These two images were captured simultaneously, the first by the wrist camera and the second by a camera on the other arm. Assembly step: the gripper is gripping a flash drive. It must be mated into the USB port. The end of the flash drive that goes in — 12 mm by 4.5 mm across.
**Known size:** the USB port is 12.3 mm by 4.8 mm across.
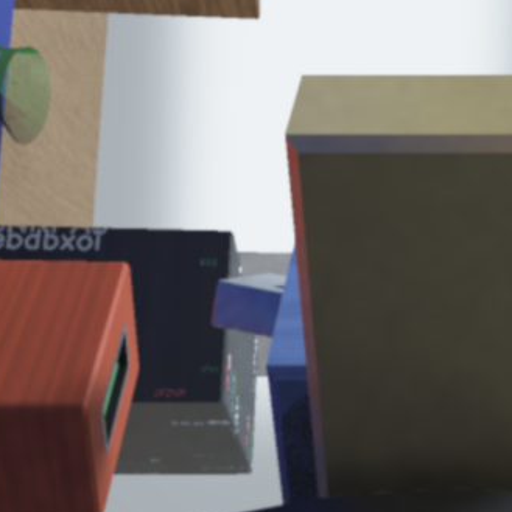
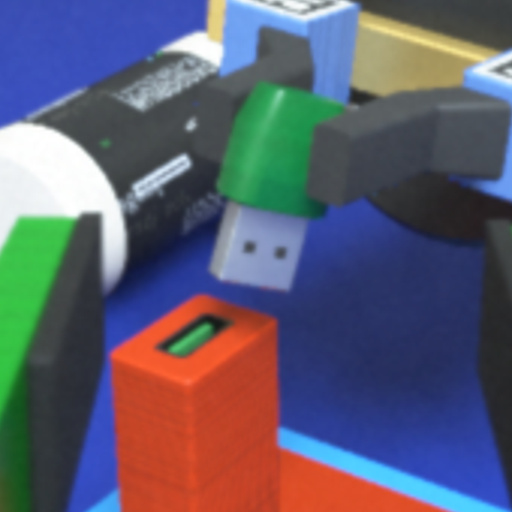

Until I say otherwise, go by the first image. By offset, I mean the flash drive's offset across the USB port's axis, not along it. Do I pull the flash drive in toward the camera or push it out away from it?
Push it out away from the camera, 7 mm.
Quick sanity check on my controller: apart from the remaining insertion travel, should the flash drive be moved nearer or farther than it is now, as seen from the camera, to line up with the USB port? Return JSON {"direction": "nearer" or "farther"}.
{"direction": "farther"}
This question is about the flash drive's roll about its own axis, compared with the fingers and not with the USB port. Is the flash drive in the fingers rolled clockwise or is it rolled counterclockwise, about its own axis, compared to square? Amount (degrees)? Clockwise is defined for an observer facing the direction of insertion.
Clockwise, 31°
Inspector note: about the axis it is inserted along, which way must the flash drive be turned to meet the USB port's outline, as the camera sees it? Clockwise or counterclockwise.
counterclockwise
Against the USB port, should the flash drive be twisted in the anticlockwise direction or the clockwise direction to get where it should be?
anticlockwise
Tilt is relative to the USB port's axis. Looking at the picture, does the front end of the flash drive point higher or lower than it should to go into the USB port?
higher
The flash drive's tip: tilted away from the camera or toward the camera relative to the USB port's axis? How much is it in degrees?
Away, 20°
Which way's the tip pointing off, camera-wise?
Away from the camera.
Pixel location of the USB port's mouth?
(116, 386)
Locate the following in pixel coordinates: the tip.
(240, 297)
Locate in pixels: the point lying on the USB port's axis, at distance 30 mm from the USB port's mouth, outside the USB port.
(401, 387)
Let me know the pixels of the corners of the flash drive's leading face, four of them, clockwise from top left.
(216, 279), (268, 272), (262, 314), (209, 325)
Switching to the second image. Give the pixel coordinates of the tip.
(249, 281)
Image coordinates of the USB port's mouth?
(194, 335)
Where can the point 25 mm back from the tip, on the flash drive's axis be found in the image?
(293, 122)
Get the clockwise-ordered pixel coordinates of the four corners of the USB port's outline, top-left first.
(158, 347), (206, 314), (230, 322), (182, 356)
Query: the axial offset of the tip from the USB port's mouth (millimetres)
13 mm
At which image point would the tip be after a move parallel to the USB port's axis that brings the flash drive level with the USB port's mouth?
(251, 357)
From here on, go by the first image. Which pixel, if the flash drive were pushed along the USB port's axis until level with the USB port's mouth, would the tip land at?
(108, 296)
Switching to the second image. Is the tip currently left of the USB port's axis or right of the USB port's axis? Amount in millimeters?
Right, 9 mm
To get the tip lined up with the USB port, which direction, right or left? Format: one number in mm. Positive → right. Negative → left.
-9
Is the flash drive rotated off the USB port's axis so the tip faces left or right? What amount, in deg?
Left, 17°
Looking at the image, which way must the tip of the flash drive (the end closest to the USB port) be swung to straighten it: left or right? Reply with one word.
right
